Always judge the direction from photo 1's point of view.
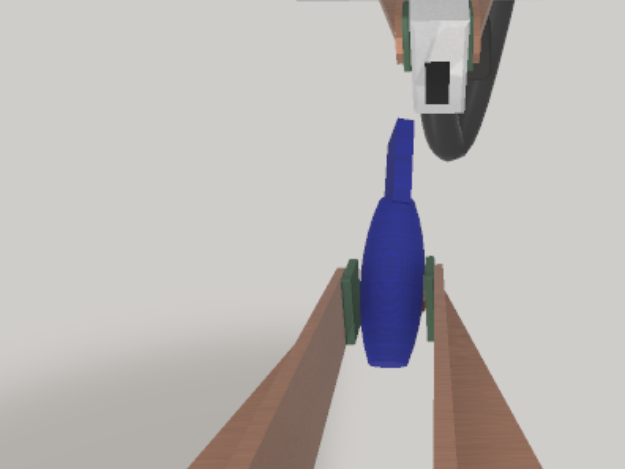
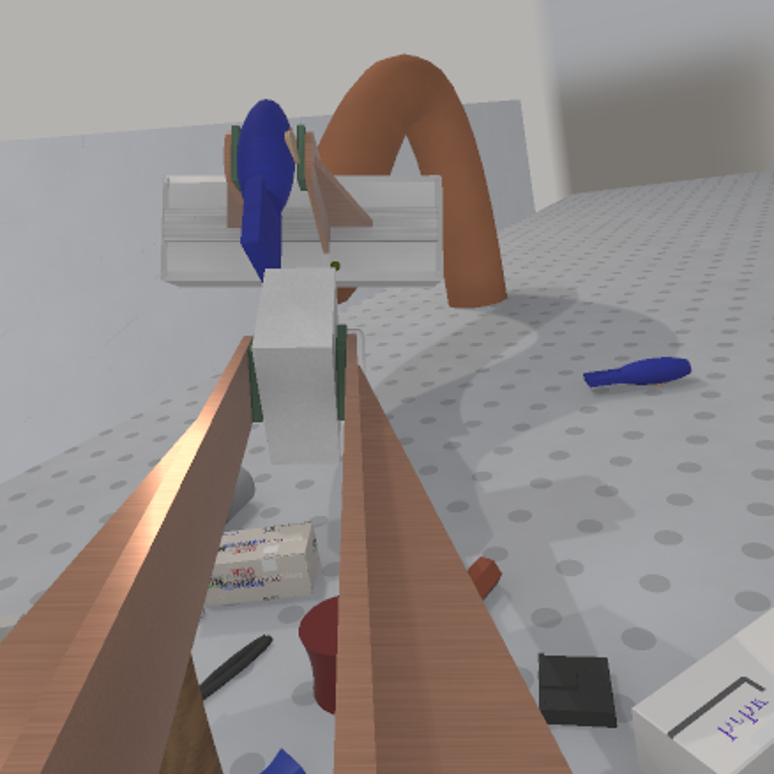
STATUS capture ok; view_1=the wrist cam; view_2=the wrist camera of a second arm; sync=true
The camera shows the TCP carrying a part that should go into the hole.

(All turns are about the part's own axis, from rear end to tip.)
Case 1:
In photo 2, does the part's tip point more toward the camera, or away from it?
toward

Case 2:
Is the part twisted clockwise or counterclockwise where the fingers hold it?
clockwise
